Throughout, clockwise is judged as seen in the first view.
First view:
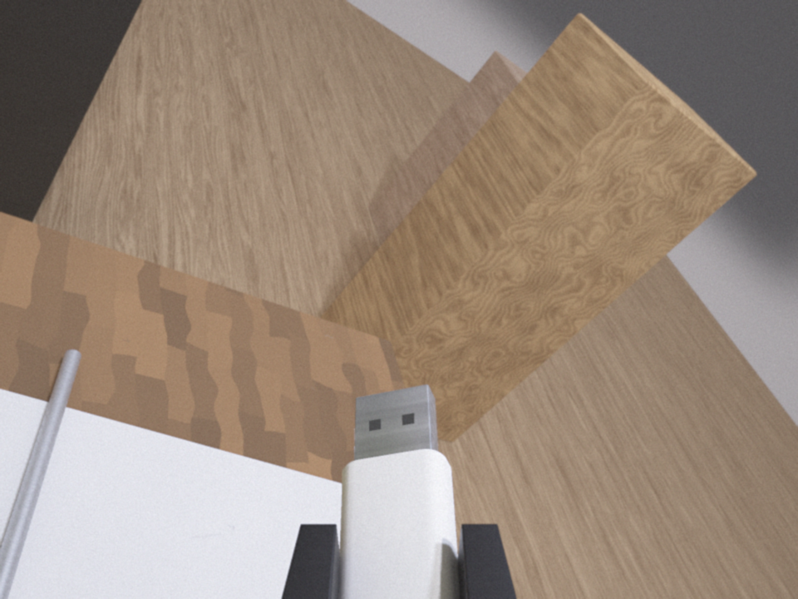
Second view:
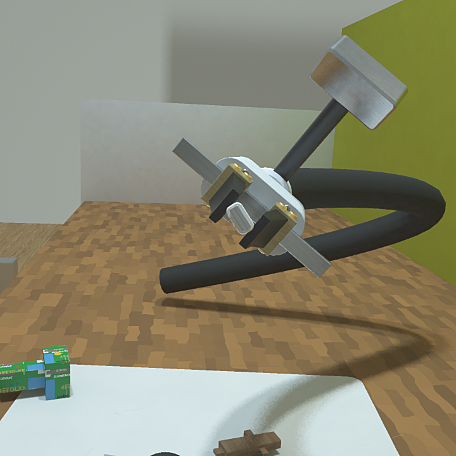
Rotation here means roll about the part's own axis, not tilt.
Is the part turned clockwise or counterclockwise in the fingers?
Counterclockwise
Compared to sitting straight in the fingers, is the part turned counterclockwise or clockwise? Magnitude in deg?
17° counterclockwise
